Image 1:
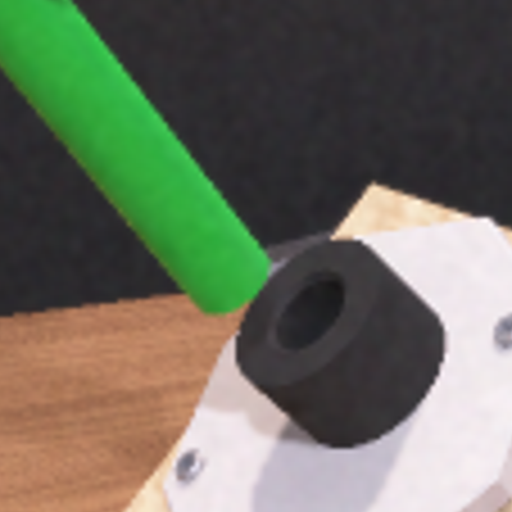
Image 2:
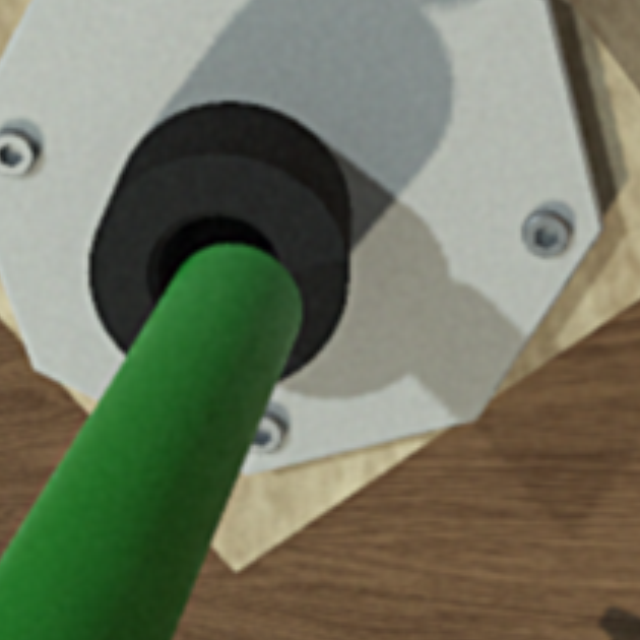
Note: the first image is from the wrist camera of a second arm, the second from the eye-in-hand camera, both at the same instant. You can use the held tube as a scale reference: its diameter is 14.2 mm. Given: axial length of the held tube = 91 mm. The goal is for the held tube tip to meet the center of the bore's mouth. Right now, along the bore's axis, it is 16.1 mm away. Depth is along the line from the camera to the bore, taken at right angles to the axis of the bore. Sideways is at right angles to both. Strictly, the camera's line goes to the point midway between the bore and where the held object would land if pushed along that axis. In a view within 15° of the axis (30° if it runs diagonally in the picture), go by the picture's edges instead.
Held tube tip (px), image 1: (231, 281)
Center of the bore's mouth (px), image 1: (306, 311)
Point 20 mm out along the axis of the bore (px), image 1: (232, 241)
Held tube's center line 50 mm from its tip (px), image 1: (63, 69)
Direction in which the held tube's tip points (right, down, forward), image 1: [0.51, 0.63, 0.59]
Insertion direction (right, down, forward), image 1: [0.62, 0.57, 0.53]
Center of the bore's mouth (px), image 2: (218, 277)
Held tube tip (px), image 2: (236, 306)
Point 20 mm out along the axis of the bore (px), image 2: (201, 357)
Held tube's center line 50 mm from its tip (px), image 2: (91, 591)
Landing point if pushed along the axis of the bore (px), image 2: (247, 245)
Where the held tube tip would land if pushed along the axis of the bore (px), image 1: (291, 337)
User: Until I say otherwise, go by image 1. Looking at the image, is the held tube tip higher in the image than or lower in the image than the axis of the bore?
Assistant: Lower
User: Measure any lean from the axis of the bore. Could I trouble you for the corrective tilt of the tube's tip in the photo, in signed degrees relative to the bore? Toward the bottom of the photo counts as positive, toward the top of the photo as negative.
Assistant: -7°
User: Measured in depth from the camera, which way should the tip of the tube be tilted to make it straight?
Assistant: Toward the camera
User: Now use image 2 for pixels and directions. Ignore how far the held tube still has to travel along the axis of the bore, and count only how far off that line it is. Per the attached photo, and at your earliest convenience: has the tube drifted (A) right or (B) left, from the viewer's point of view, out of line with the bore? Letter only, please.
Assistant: A
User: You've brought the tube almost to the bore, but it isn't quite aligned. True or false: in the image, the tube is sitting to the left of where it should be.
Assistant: False
